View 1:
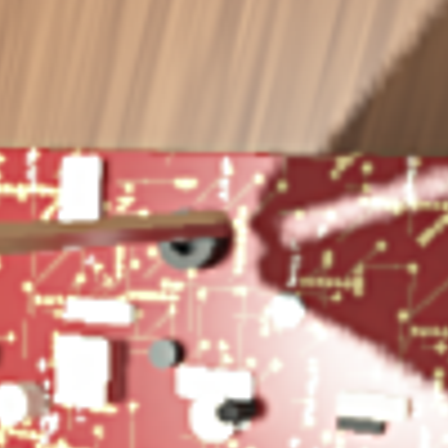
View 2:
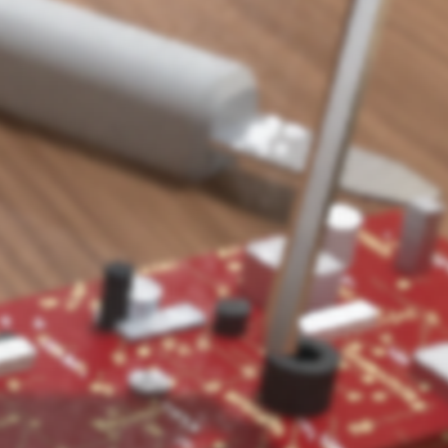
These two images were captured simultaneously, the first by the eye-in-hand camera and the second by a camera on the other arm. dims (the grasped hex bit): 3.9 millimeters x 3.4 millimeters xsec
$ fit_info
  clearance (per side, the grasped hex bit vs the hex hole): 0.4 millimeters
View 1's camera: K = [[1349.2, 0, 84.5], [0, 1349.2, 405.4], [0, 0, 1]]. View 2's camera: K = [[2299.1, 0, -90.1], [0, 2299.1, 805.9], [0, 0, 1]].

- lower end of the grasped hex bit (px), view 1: (221, 223)
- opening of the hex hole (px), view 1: (184, 239)
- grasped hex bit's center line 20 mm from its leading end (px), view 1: (124, 230)
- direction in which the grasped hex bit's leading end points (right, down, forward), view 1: [0.64, -0.14, 0.75]
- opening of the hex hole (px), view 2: (303, 352)
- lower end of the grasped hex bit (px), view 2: (275, 350)
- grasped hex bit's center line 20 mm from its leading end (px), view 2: (326, 159)
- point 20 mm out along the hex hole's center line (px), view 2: (338, 175)
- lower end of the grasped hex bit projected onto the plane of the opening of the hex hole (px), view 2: (270, 374)
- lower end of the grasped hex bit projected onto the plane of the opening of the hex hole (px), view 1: (230, 224)
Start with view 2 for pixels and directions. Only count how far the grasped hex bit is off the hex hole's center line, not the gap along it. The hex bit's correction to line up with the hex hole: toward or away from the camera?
Away
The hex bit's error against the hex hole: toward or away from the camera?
Toward
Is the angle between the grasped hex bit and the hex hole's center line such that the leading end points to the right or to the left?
left
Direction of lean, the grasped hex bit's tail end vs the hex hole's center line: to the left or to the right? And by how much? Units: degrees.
4° right
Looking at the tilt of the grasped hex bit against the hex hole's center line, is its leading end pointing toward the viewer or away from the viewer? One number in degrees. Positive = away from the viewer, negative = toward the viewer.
-11
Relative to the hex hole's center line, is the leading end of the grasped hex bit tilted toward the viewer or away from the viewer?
toward
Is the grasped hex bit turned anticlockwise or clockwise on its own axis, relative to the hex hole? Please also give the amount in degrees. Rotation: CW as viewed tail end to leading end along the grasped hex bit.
Hard to tell from this view: probably between 46° clockwise and 9° clockwise. A closer look or another angle would help.
